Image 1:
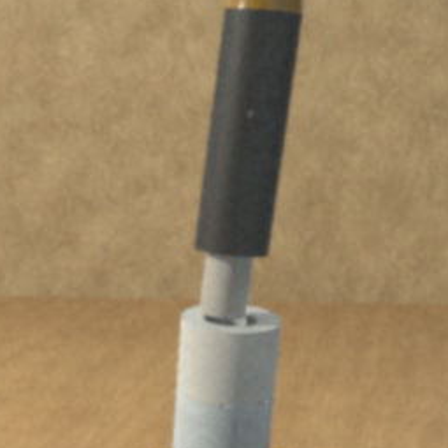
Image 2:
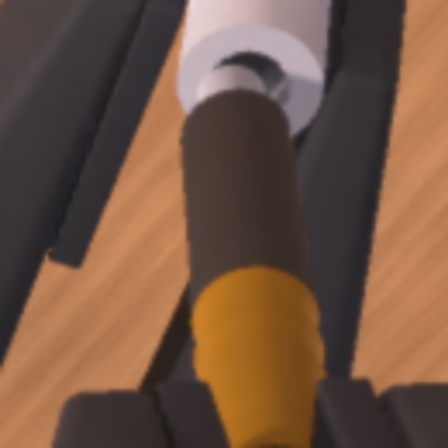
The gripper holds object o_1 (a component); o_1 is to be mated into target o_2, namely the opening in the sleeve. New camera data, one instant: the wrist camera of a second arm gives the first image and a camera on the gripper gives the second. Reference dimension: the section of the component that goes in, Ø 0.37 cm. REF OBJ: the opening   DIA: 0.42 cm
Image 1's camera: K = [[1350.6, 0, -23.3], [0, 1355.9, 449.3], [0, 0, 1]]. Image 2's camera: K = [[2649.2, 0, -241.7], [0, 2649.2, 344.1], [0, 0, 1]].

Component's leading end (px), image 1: [222, 314]
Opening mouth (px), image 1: [231, 318]
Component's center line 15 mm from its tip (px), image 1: [248, 124]
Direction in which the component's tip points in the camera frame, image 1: [-0.09, 0.96, 0.27]
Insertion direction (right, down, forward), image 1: [0.00, 0.92, 0.39]
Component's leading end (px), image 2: [230, 94]
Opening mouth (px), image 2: [249, 86]
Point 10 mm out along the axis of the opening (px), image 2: [236, 189]
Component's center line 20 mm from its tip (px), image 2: [251, 284]
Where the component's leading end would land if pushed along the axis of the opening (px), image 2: [231, 89]
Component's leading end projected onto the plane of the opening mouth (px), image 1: [222, 320]

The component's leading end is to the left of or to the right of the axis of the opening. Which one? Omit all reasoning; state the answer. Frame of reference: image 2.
Left

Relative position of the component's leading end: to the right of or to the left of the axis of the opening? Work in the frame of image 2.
Left

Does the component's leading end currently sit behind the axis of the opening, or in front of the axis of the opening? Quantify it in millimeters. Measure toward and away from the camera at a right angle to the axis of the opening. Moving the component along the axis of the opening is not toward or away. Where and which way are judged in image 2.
Behind, 0.4 mm

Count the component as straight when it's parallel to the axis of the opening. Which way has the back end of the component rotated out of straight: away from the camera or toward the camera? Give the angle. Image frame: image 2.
Toward the camera, 5.9°

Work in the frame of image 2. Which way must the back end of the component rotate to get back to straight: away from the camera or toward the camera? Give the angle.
Away from the camera, 5.9°

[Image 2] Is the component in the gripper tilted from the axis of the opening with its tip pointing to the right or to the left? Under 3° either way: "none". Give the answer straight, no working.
Left

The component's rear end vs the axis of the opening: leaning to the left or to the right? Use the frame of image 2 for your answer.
Right
